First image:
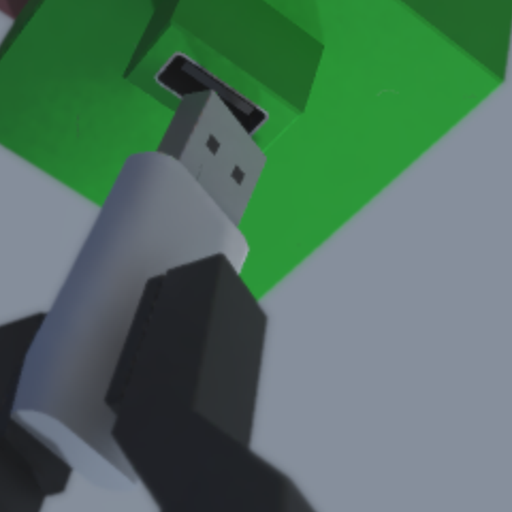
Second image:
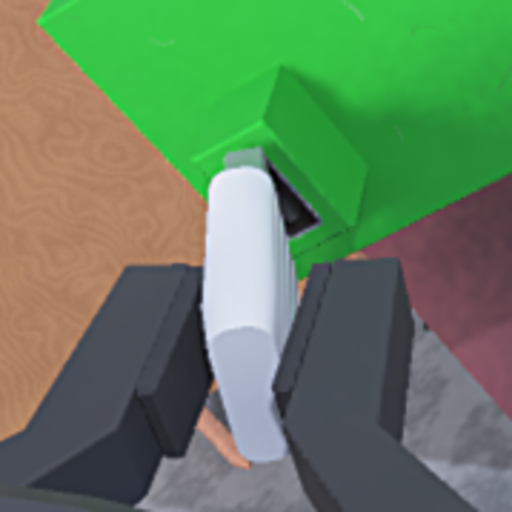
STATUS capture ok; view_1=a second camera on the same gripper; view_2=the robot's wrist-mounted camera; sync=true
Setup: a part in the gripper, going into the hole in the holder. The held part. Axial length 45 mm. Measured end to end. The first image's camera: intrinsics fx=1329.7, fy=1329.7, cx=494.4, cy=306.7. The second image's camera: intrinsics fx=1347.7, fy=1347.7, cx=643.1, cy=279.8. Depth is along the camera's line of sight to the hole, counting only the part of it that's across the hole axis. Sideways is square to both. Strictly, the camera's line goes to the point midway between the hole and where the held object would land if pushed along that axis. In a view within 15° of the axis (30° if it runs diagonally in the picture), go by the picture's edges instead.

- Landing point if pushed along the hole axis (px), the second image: (259, 179)
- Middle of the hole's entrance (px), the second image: (274, 195)

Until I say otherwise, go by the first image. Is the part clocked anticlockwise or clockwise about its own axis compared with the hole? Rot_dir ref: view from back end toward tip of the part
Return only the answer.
Clockwise

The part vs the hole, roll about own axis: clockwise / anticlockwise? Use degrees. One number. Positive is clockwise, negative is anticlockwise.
25.8
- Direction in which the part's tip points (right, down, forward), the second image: [-0.24, -0.49, 0.84]

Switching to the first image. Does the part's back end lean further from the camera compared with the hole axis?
Yes

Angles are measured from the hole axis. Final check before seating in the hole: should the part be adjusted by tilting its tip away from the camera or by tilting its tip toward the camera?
It should be adjusted by tilting its tip 13.4° away from the camera.
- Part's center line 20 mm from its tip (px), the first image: (165, 259)
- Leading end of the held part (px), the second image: (254, 192)
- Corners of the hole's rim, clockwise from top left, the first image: (178, 52), (267, 115), (244, 139), (156, 78)
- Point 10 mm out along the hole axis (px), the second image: (259, 242)
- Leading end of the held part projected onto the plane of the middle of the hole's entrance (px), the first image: (232, 111)
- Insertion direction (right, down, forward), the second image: [-0.04, -0.62, 0.79]
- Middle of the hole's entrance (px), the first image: (212, 97)
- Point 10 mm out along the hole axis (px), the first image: (191, 149)
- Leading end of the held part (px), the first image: (226, 126)

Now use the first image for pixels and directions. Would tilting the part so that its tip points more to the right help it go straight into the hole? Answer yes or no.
no

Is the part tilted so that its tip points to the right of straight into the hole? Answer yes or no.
yes
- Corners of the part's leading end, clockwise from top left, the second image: (224, 152), (262, 145), (283, 231), (247, 237)

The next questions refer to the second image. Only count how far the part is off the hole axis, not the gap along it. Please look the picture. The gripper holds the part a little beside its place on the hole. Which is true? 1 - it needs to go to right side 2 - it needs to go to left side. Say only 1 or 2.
1

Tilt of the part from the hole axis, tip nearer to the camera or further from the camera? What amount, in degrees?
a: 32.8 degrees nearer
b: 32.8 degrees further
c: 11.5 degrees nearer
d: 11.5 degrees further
d

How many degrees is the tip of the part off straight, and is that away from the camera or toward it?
11.5°, away from the camera
